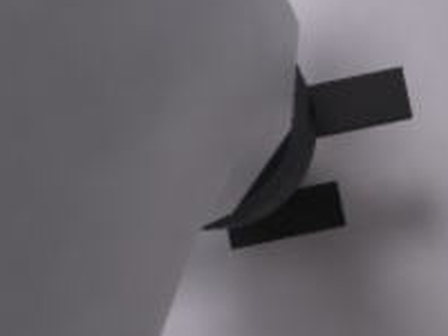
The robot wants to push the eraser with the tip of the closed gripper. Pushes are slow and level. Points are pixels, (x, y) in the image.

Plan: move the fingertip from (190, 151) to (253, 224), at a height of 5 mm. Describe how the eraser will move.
It slides, and turns counterclockwise by about 35° (seen from above).
